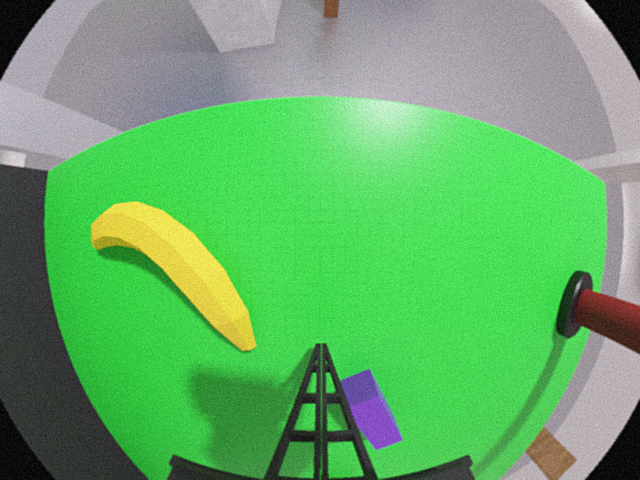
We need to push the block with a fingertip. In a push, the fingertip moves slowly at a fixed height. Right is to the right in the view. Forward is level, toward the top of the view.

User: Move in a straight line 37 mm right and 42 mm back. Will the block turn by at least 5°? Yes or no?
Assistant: Yes
